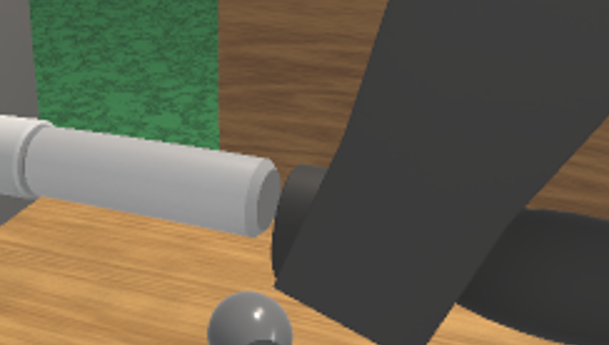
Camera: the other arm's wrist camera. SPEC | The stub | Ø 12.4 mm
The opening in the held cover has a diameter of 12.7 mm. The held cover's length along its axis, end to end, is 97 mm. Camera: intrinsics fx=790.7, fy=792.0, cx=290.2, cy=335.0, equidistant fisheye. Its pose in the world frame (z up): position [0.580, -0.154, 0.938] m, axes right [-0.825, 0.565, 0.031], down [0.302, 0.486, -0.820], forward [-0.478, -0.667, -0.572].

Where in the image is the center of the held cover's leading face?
[290, 223]

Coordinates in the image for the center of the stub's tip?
[269, 200]

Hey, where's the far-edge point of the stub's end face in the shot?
[279, 202]

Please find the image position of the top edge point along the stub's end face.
[275, 169]

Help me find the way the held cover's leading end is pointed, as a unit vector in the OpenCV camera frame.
[-0.95, -0.21, 0.24]

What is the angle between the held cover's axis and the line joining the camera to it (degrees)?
75°

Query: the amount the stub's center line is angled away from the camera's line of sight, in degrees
70°

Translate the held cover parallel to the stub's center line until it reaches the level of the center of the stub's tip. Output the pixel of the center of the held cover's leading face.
[264, 218]

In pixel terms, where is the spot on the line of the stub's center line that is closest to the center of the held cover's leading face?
[295, 205]

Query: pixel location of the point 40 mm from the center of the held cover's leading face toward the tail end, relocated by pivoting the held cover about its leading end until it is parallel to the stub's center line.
[554, 281]

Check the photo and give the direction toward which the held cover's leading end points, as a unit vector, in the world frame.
[0.61, -0.80, 0.00]

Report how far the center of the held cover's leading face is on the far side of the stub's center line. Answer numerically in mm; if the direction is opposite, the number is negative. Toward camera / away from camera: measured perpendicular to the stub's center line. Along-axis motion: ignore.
-0.5

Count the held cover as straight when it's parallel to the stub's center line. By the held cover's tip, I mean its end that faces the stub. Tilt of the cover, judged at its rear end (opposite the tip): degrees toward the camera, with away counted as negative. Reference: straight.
-3°

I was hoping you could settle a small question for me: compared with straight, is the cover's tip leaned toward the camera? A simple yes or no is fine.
Yes

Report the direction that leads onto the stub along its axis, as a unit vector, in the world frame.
[0.57, -0.83, 0.00]

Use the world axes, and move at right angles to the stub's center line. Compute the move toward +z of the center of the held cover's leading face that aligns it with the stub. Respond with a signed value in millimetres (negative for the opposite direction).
+2.4
